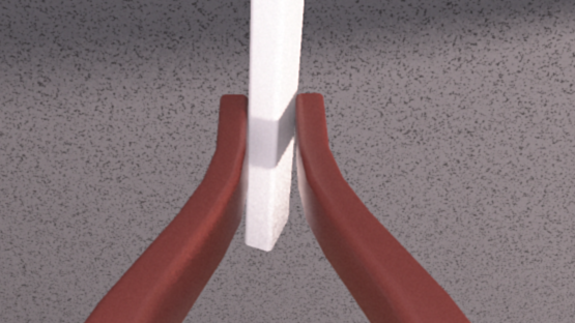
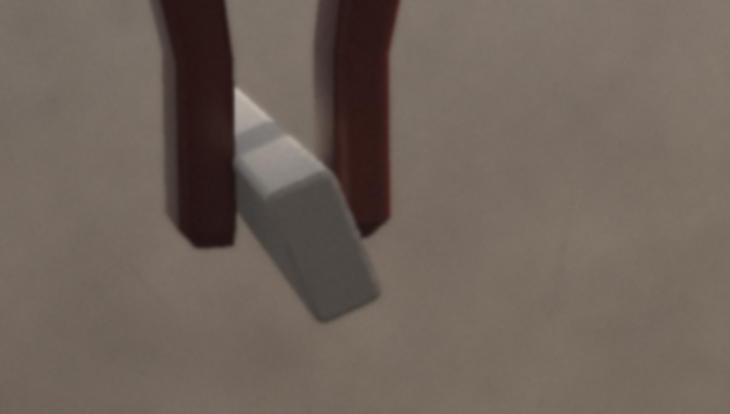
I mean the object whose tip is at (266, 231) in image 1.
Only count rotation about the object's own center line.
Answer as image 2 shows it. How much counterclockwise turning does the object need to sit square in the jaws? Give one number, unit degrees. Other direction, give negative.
-21

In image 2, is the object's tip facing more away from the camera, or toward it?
toward

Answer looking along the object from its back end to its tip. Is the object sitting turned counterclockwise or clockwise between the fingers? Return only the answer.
clockwise
